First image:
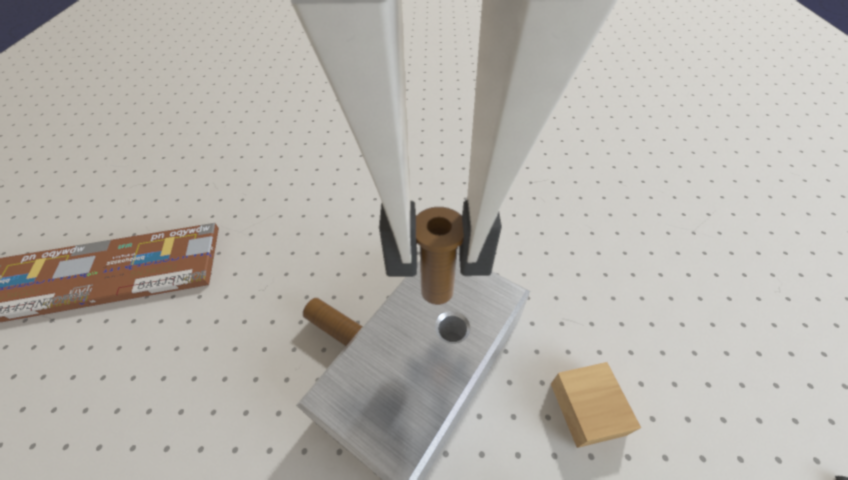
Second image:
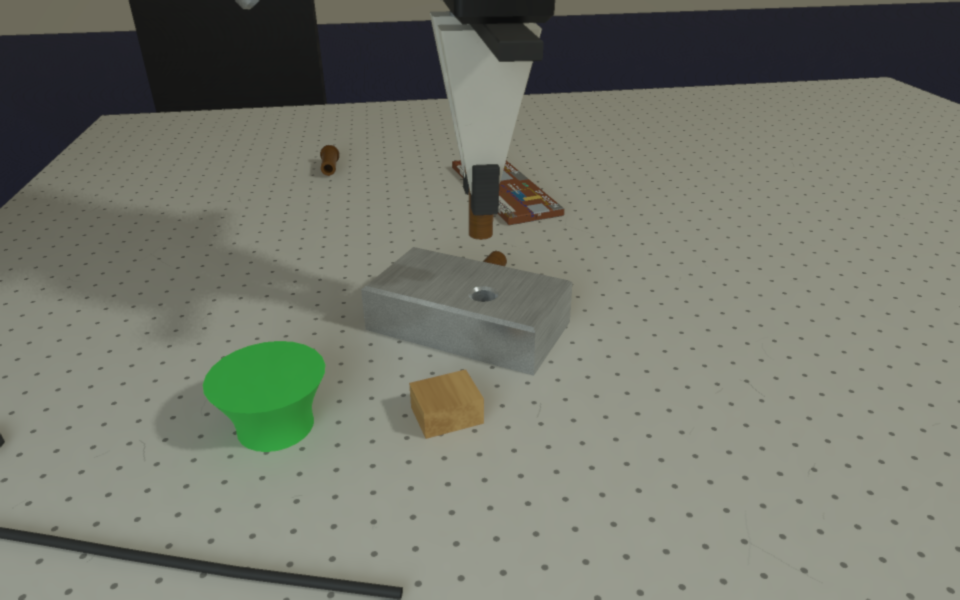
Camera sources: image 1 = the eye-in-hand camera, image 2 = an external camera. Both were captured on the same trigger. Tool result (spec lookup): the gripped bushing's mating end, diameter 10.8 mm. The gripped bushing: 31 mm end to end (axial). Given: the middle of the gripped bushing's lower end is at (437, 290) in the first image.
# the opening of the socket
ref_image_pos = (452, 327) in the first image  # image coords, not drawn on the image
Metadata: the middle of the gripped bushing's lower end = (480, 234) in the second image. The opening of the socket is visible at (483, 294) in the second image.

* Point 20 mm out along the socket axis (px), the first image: (454, 301)
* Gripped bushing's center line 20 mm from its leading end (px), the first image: (438, 252)
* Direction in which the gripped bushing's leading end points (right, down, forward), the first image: [0.01, 0.63, 0.78]
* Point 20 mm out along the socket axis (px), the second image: (483, 254)
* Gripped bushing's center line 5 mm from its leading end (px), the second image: (480, 223)
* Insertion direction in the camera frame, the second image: [0.01, 0.86, 0.51]
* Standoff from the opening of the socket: 27 mm
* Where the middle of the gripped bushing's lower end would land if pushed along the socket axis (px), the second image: (481, 287)
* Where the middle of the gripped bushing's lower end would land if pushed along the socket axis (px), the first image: (437, 327)
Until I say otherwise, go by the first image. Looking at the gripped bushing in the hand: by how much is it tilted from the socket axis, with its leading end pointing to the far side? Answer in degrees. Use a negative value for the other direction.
-1
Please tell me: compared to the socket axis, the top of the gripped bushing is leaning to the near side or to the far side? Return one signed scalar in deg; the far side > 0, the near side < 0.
1
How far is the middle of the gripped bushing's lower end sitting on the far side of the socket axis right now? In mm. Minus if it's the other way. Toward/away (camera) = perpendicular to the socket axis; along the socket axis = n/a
0
